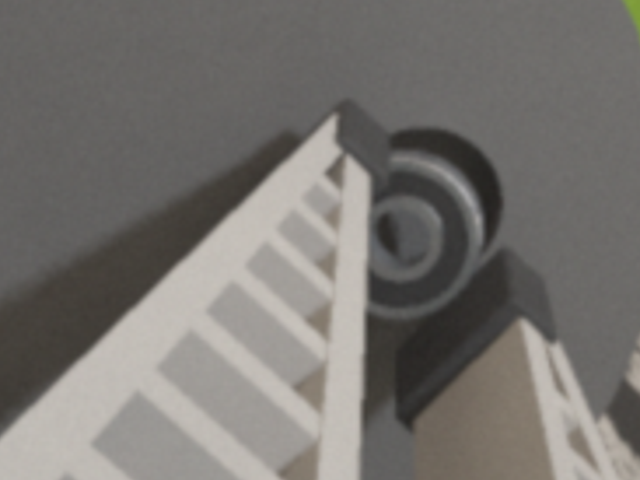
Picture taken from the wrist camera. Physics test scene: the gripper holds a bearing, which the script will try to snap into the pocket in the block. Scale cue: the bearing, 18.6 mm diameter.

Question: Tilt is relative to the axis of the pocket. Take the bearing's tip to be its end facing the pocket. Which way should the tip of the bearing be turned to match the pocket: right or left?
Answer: Left
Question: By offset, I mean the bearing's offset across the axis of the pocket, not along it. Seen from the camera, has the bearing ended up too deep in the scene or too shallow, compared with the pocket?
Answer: Too deep
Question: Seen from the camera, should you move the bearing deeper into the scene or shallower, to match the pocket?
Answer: Shallower
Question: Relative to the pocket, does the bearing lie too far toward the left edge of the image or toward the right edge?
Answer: It lies too far toward the left edge.
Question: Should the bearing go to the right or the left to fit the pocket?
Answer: It should go to the right.
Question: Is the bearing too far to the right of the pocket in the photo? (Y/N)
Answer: N
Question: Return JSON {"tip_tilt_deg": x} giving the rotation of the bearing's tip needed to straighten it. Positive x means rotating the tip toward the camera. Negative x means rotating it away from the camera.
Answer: {"tip_tilt_deg": 9}
